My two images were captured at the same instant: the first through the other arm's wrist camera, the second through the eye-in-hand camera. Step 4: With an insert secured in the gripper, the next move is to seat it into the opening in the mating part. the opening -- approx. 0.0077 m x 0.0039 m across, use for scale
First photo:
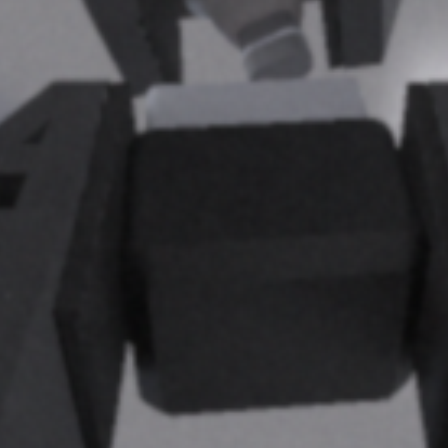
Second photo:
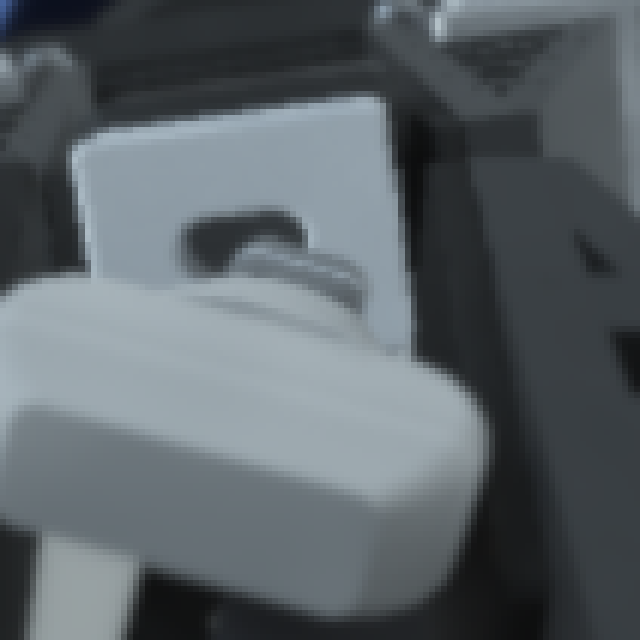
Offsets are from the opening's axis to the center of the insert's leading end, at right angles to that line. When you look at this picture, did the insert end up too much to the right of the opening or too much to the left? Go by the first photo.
right

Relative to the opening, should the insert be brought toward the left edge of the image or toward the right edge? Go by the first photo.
It should be brought toward the left edge.

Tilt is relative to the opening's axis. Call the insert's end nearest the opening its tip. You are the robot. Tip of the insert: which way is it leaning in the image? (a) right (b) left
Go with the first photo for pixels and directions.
a

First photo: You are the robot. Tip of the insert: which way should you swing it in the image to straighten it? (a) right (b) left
b
